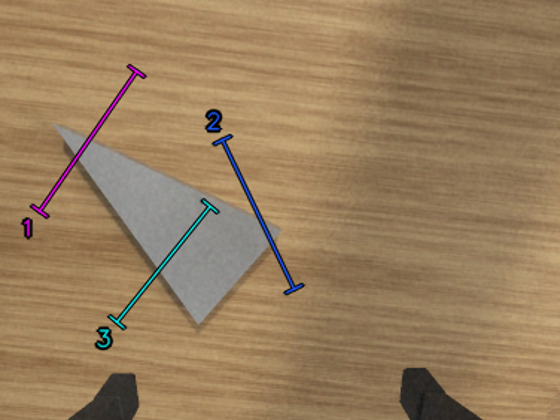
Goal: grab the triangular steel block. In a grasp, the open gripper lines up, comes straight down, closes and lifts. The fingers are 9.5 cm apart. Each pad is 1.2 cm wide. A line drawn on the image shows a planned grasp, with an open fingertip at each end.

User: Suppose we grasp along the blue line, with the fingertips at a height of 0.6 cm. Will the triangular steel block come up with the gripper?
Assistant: No.
